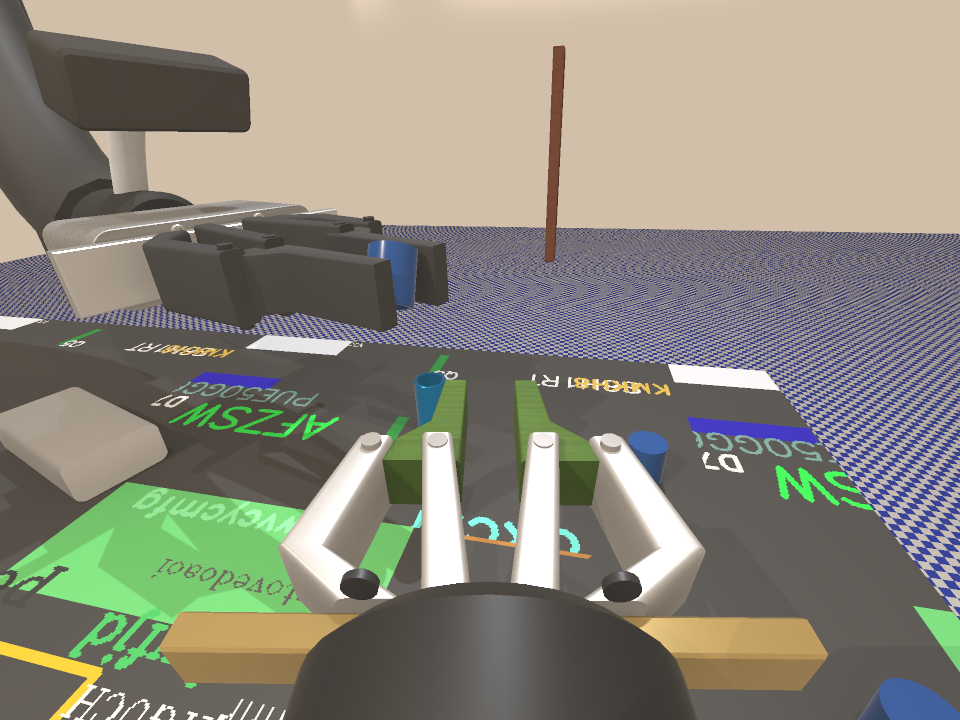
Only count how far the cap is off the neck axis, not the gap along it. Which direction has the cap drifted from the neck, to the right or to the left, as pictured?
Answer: It has drifted to the left.
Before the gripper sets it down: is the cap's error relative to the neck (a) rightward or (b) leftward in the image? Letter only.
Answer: b
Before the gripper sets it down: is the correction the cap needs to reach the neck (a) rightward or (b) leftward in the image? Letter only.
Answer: a
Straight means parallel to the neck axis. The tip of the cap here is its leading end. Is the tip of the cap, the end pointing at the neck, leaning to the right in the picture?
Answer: No
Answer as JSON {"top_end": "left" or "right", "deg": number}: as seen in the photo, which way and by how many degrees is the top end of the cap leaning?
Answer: {"top_end": "right", "deg": 9.6}
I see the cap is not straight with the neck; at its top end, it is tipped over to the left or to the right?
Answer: It is tipped to the right.
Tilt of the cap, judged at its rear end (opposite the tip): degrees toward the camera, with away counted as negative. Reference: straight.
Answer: -27.6°
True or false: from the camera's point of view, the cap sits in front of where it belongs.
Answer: False
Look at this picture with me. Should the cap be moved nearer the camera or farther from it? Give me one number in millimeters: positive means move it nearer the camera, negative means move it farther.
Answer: +8.3 mm
